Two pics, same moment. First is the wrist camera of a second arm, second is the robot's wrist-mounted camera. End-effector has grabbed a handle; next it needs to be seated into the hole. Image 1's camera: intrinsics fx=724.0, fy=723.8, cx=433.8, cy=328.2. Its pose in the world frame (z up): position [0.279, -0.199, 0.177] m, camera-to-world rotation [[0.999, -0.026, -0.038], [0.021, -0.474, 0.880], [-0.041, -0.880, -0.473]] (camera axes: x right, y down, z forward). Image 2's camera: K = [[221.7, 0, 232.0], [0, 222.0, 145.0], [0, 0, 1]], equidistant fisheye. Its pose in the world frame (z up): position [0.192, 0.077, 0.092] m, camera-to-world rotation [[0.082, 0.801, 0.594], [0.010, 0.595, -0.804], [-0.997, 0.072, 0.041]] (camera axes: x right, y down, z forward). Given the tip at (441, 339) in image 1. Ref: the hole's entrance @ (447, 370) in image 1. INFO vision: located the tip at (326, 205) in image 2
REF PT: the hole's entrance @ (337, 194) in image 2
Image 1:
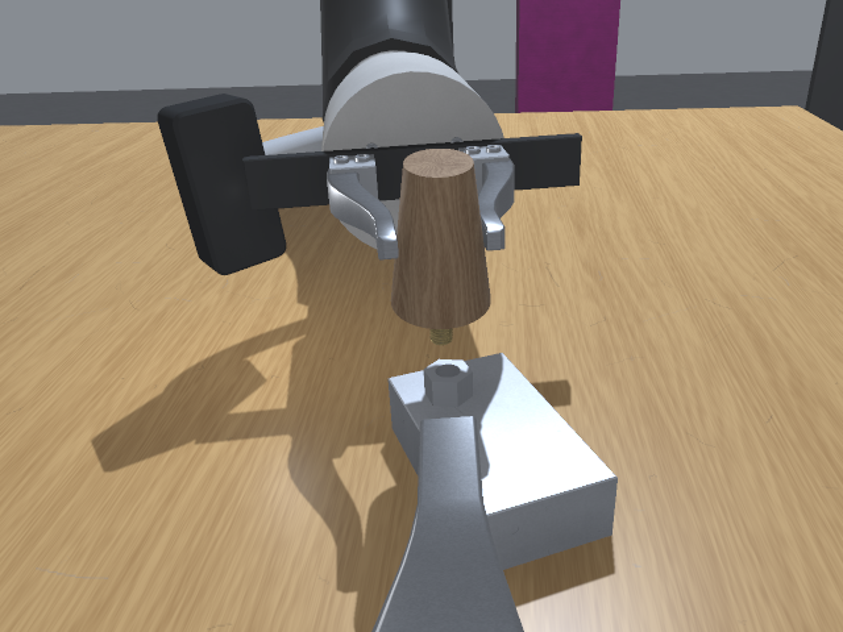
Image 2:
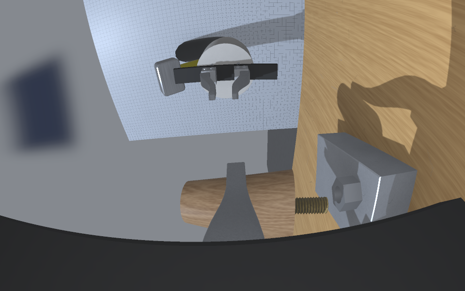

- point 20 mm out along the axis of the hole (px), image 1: (445, 319)
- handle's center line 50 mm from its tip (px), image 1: (439, 208)
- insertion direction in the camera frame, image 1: [0.04, 0.88, 0.47]
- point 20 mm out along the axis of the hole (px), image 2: (299, 199)
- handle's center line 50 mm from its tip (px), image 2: (218, 203)
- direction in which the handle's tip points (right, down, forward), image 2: [0.99, 0.00, -0.17]
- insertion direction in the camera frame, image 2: [1.00, -0.07, -0.04]
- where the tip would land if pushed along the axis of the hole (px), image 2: (343, 202)
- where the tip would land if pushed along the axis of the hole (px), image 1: (442, 360)

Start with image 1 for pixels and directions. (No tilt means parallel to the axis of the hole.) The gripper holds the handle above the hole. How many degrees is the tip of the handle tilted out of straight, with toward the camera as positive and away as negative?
-8°

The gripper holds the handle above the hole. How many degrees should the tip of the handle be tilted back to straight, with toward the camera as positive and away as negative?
+8°

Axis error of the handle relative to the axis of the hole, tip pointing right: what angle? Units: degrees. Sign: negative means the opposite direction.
-1

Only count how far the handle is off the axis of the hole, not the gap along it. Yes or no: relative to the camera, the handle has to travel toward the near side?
Yes

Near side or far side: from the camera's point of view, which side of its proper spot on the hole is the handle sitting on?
Far side
